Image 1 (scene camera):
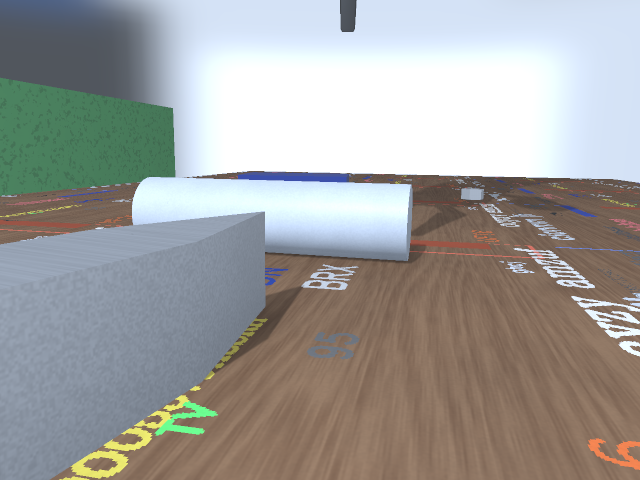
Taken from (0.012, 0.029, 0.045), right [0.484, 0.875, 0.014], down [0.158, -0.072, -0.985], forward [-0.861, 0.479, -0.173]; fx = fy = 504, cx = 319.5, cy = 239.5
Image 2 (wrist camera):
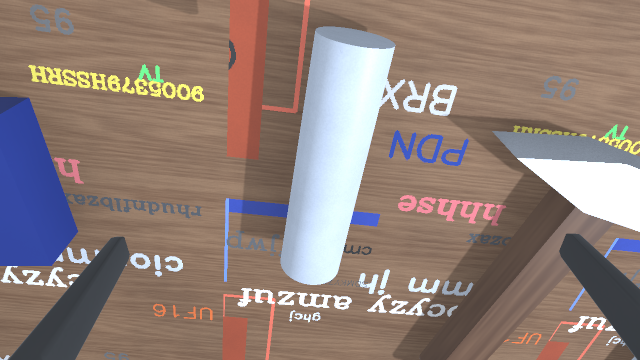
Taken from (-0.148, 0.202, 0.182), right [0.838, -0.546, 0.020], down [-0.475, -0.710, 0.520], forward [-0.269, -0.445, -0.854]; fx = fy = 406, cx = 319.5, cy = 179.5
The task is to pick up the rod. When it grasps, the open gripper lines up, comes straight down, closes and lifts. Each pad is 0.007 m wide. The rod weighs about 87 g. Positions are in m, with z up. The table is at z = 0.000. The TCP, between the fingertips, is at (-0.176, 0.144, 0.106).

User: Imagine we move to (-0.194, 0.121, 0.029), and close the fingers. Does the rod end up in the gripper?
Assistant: No.

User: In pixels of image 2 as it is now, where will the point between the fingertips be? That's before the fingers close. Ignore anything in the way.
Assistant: (327, 180)

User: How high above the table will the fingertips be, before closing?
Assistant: 0.029 m

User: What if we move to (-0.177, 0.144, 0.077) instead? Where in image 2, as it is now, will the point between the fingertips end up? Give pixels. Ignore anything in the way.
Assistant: (339, 181)

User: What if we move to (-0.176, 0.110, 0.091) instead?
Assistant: (399, 282)

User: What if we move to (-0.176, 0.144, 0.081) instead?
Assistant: (340, 189)

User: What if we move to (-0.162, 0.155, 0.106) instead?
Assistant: (376, 181)
